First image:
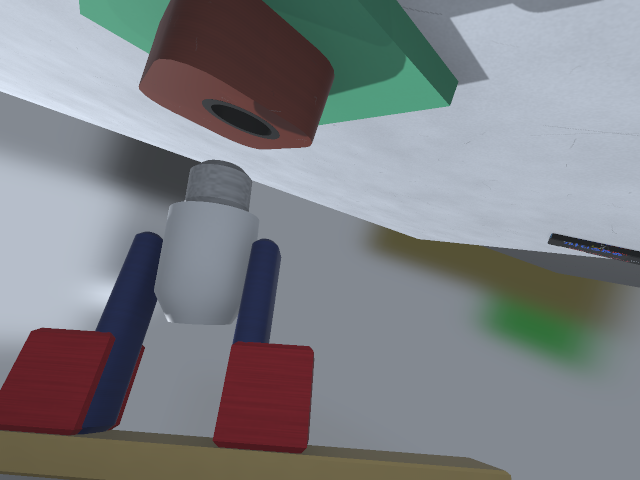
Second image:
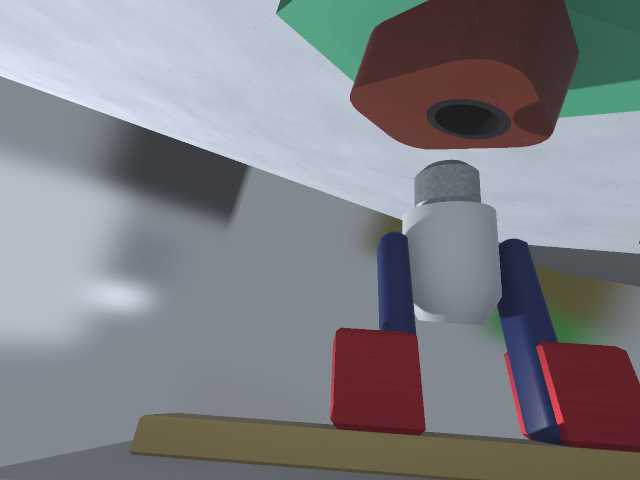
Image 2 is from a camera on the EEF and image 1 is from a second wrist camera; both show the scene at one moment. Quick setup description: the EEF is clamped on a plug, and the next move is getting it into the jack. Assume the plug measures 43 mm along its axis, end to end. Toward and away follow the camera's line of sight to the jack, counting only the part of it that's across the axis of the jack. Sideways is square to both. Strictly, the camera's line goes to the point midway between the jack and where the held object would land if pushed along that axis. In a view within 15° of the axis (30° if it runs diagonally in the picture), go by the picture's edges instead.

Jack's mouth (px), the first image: (242, 121)
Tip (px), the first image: (223, 169)
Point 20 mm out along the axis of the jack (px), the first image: (220, 187)
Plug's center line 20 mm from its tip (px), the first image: (213, 237)
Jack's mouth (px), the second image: (466, 121)
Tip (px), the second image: (445, 169)
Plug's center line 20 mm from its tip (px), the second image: (447, 237)
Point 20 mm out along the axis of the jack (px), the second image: (443, 187)
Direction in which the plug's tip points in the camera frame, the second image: [0.06, -0.97, 0.22]
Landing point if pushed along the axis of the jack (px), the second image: (462, 120)
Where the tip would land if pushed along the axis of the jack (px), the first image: (239, 120)
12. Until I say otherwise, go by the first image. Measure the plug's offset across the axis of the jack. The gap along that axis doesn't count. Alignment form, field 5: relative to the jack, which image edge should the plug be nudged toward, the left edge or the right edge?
Right edge
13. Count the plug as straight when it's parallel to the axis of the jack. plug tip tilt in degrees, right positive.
-9
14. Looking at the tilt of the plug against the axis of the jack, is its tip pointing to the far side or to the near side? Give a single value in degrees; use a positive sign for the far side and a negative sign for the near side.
18
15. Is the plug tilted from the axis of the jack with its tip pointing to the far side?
Yes
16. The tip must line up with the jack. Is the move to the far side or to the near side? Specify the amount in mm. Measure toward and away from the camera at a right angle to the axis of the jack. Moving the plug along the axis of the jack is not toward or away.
1 mm to the near side
